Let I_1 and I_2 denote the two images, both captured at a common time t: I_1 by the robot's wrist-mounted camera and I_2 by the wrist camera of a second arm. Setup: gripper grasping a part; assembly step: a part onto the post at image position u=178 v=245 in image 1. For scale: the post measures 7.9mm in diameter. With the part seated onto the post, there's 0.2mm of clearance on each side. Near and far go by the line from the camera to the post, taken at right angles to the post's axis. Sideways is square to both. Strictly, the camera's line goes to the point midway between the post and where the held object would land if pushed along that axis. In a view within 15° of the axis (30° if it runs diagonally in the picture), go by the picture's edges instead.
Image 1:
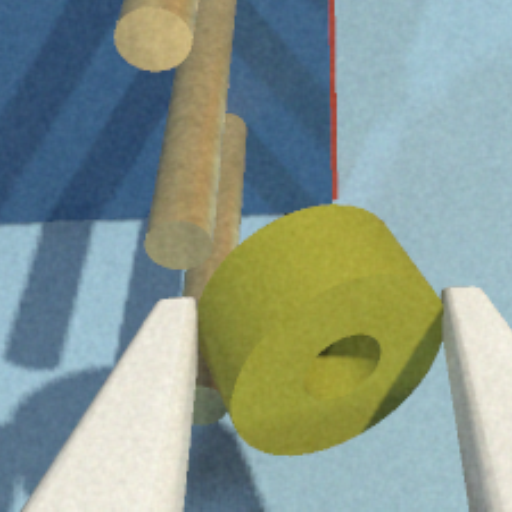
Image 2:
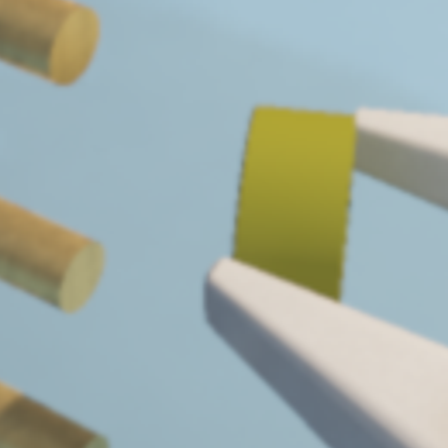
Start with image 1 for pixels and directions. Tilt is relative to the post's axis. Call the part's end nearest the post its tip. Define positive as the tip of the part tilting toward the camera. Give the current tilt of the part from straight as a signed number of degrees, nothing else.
-3.0
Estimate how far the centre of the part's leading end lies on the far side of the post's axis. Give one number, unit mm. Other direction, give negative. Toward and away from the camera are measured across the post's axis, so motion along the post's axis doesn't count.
-5.2
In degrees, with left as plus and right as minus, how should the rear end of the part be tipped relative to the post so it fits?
+23.3°
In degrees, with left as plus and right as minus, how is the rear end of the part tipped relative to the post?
-23.3°
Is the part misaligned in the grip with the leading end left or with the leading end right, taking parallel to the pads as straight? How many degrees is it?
23.4° left
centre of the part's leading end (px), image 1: [298, 291]
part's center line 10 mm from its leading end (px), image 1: [339, 361]
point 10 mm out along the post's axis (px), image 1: [169, 312]
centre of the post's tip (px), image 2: [83, 277]
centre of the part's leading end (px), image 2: [244, 213]
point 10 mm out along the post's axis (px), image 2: [163, 315]
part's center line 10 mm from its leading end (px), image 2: [338, 223]
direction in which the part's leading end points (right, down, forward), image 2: [-0.99, -0.09, 0.13]
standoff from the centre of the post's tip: 11.0 mm
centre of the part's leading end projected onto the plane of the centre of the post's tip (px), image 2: [158, 176]
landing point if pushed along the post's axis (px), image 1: [298, 217]
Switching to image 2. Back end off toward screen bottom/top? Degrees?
Toward screen top, 17.1°
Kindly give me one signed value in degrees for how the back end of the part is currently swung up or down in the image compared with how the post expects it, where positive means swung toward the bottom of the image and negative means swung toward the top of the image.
-17.1°
